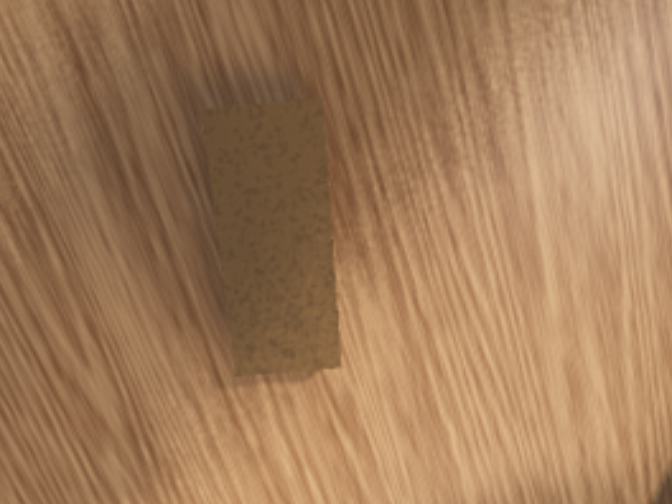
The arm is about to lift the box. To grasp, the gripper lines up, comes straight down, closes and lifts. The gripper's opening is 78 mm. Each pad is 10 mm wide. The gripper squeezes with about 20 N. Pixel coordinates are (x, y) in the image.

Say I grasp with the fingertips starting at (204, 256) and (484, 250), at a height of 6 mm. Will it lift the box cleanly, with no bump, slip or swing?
Yes.
